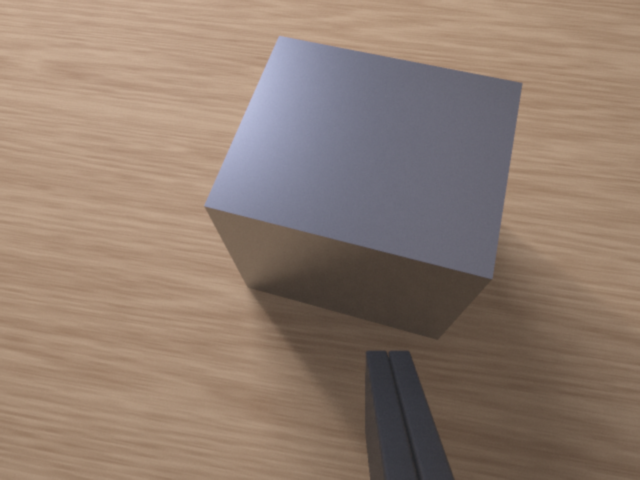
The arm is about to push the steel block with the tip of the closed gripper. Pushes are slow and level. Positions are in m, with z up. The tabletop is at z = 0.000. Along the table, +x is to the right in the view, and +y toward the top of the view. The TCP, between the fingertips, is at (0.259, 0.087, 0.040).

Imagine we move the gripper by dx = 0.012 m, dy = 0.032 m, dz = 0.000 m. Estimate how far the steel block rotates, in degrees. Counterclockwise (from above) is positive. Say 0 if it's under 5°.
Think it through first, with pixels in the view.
The push goes from (386, 389) to (431, 239).
In the view, it goes mostly up.
The center of mass is at (364, 200). Projected to the push's height, it's at (368, 171).
The push's line passes right of the center of mass.
Pushing up, right of the center of mass, turns it counterclockwise.
Answer: 19

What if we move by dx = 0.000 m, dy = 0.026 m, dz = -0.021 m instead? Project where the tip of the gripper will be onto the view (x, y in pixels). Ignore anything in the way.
(372, 296)

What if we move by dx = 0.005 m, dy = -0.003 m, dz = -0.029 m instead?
(394, 417)
